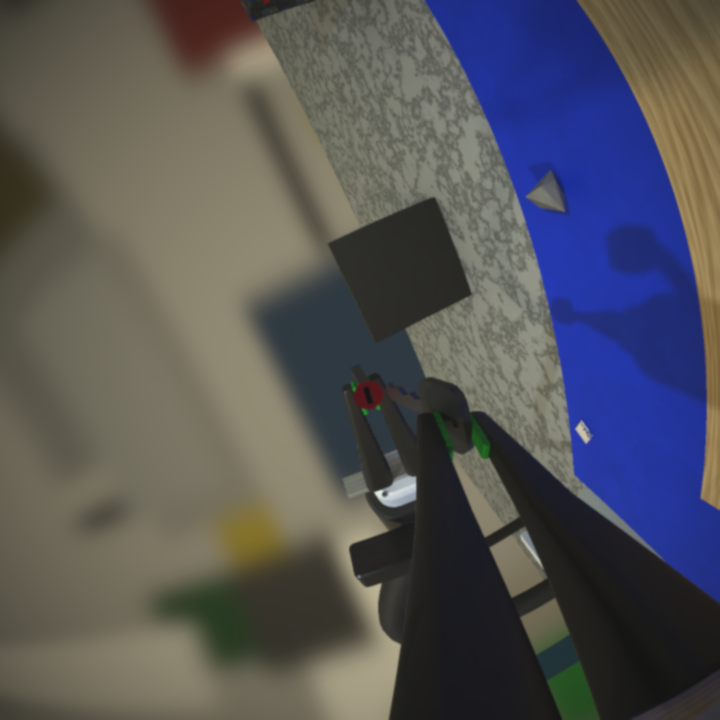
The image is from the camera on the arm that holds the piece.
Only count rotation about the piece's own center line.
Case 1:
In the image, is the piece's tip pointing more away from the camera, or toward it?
Away

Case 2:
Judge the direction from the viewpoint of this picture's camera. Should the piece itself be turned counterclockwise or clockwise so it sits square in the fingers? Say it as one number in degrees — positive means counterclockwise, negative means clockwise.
-16
